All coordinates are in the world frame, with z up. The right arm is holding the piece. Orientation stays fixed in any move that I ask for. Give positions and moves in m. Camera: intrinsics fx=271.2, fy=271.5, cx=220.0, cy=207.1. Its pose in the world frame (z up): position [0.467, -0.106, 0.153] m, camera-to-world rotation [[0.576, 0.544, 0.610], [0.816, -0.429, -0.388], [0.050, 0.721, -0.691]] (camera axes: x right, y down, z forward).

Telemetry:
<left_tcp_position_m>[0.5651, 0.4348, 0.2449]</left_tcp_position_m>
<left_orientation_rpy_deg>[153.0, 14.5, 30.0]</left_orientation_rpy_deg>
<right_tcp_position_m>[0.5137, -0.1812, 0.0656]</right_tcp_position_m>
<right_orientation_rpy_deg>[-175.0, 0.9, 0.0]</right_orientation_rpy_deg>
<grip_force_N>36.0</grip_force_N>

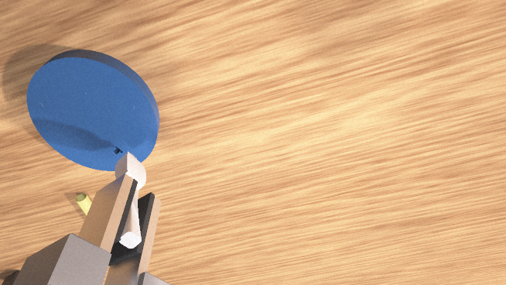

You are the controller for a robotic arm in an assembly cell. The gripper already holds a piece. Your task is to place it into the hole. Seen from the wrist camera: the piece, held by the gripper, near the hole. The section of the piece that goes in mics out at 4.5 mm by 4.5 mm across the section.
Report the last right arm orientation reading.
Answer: [-175.0, 0.9, 0.0]

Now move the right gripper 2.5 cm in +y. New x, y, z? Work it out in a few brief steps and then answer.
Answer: Now at [0.5137, -0.1812, 0.0656]
Move by [0.0000, 0.0250, 0.0000]
x: 0.5137 + 0.0000 = 0.5137
y: -0.1812 + 0.0250 = -0.1562
z: 0.0656 + 0.0000 = 0.0656
Final answer: [0.5137, -0.1562, 0.0656]

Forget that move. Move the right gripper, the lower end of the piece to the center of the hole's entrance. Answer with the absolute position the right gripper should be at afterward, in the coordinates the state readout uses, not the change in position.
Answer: [0.5092, -0.1913, 0.0553]
